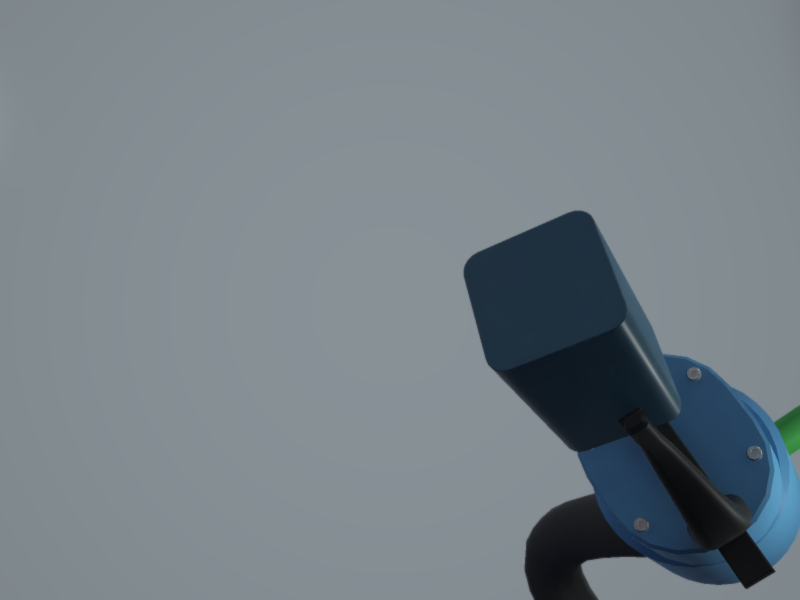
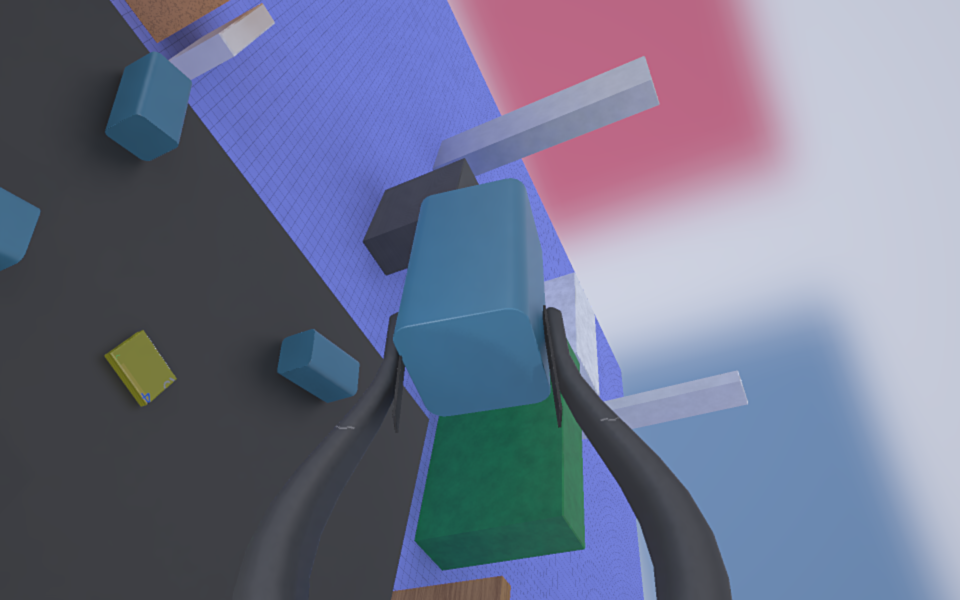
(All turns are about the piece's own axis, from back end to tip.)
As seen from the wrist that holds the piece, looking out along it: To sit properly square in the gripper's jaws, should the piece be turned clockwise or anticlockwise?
Clockwise
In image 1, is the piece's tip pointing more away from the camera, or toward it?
Toward
